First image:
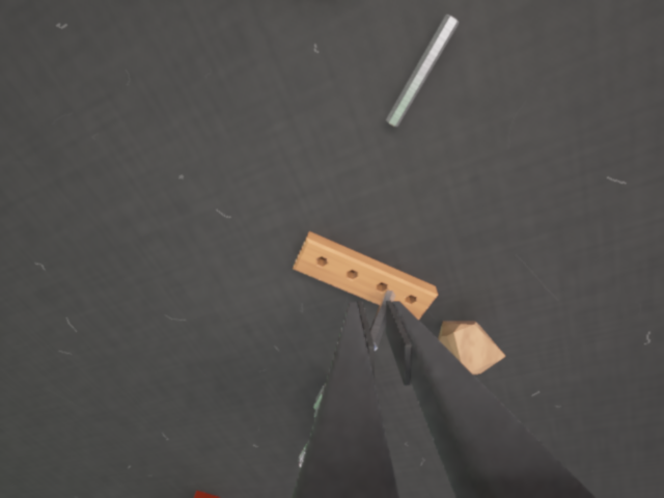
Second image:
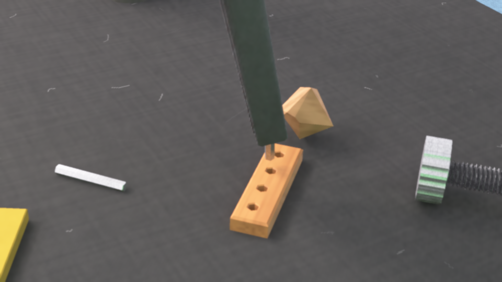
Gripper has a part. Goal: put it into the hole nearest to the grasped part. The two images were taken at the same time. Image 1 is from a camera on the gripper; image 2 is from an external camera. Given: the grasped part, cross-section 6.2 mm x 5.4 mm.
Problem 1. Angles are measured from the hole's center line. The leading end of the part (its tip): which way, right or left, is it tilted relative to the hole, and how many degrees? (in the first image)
Right, 14°
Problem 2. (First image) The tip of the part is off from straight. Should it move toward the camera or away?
toward
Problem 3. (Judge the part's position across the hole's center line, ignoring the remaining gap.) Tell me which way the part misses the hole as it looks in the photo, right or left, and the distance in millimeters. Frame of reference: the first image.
Right, 4.1 millimeters
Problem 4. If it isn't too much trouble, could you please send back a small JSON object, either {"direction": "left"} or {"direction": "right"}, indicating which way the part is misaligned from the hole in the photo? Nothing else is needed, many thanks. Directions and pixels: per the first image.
{"direction": "right"}
